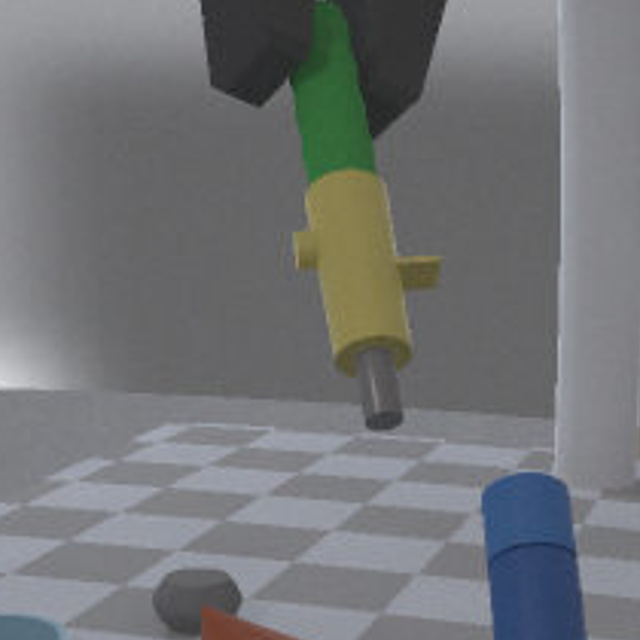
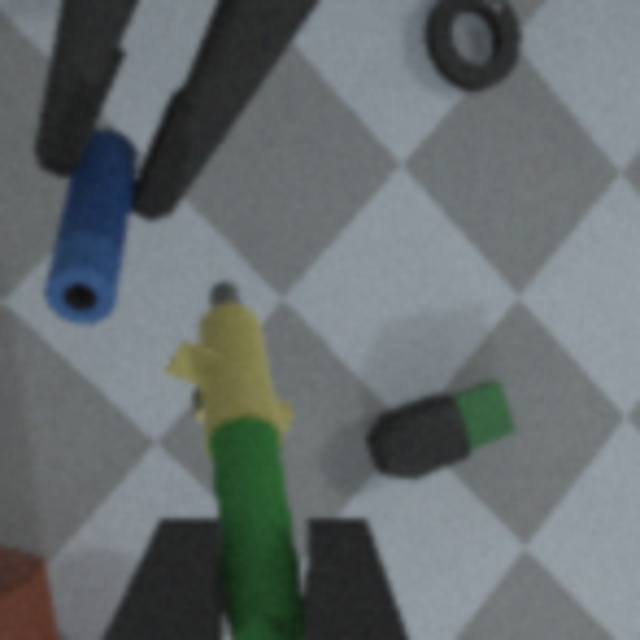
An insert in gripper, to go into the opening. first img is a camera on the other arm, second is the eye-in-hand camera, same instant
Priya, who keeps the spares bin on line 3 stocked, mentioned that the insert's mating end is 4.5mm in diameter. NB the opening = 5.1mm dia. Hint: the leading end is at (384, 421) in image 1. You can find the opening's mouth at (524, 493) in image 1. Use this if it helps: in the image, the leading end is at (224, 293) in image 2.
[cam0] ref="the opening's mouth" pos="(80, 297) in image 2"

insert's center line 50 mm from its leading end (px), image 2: (257, 539)
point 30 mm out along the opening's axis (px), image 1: (500, 299)
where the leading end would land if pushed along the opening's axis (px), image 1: (385, 434)
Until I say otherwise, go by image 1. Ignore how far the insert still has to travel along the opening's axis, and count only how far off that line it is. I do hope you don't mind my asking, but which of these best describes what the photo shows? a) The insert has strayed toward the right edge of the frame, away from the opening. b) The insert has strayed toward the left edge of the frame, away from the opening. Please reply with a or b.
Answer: b
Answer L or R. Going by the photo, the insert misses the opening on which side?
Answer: L
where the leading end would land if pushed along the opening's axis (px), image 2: (224, 286)
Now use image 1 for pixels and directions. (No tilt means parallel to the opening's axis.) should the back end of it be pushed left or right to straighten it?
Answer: right
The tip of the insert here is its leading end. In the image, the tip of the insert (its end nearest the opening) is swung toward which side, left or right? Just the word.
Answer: right
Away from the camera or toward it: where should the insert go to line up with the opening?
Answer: Away from it
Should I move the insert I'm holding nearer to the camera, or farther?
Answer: I should move it farther.
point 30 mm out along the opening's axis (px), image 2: (54, 433)
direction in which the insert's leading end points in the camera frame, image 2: [-0.14, -0.69, 0.71]
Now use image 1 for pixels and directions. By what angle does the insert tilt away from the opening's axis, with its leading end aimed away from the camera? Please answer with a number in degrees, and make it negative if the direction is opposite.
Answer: 4
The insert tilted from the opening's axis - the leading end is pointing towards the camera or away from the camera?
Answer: away
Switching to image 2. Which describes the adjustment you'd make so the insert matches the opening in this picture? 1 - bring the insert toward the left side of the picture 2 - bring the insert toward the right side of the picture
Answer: 1
